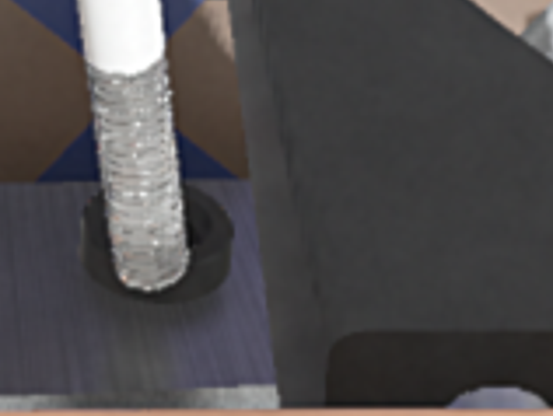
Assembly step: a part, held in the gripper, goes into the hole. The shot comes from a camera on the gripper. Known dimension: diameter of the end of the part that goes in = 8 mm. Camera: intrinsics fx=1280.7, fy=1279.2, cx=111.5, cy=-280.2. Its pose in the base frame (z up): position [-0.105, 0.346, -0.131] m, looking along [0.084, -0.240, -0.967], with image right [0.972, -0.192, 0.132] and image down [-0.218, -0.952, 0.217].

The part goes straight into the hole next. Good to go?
No. Swing the part's tail end 9 degrees to the right and 11 degrees away from the viewer, pivoting on its tip. Shift the part 9 mm away from the viewer. Then push it straight in.
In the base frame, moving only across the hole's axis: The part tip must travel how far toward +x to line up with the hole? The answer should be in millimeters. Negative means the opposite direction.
2
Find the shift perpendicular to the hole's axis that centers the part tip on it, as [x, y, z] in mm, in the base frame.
[2.3, -0.6, -9.2]
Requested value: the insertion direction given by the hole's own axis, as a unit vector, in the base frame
[-0.26, -0.97, 0.00]
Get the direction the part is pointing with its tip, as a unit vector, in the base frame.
[-0.06, -0.99, -0.15]
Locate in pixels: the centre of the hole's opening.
[157, 219]
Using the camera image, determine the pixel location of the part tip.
[151, 262]
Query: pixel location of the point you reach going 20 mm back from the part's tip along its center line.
[132, 112]
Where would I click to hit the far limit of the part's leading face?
[152, 235]
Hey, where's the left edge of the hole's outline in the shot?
[117, 215]
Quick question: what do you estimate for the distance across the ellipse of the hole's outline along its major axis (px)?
81
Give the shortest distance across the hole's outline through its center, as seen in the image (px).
47
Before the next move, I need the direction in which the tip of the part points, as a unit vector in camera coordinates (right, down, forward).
[0.11, 0.92, 0.37]
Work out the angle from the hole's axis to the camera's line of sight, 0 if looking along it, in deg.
57
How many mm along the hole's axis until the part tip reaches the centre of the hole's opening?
1 mm
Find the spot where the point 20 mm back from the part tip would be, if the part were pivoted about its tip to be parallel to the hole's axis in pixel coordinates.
[164, 92]
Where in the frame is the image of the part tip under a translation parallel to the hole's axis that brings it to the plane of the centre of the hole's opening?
[150, 270]
